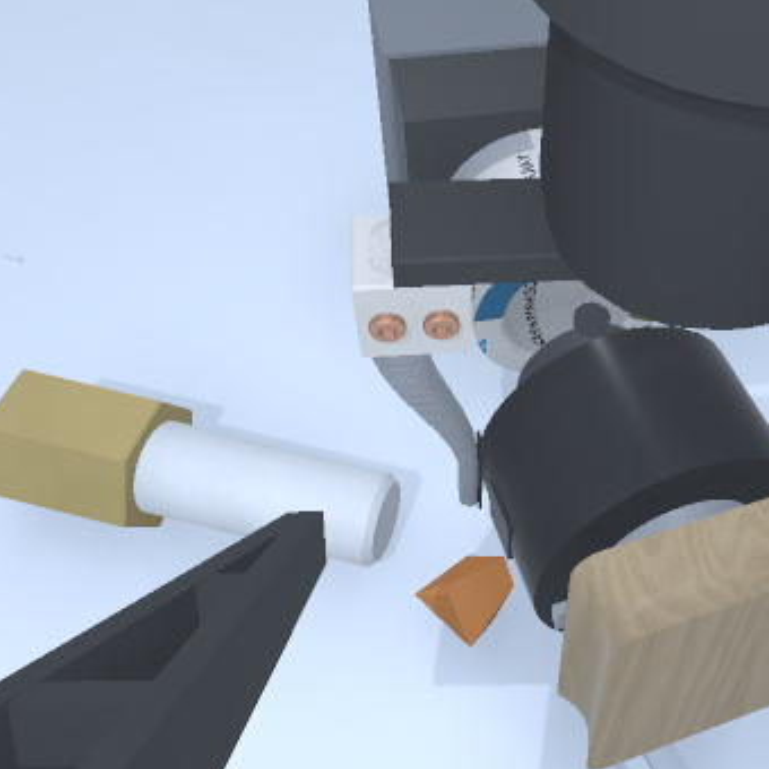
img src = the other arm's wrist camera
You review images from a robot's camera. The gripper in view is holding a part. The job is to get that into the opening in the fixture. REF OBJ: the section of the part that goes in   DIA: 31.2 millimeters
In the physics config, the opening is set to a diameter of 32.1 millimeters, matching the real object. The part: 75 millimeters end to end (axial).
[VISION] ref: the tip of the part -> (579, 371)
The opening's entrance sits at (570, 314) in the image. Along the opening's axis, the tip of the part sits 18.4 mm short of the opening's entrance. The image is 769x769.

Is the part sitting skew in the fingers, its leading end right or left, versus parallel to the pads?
left
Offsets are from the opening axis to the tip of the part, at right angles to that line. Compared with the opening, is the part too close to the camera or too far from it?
Too close
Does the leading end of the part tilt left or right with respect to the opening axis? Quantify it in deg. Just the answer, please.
left, 8°
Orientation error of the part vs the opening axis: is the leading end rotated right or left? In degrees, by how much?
left, 8°
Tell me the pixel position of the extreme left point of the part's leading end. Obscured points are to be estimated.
(518, 398)
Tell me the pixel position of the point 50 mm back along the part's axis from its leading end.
(673, 555)
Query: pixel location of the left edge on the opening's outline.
(506, 335)
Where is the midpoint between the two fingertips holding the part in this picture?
(619, 487)
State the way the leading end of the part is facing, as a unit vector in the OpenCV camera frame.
[-0.36, -0.73, 0.58]
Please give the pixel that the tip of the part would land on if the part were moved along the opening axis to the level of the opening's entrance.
(559, 310)
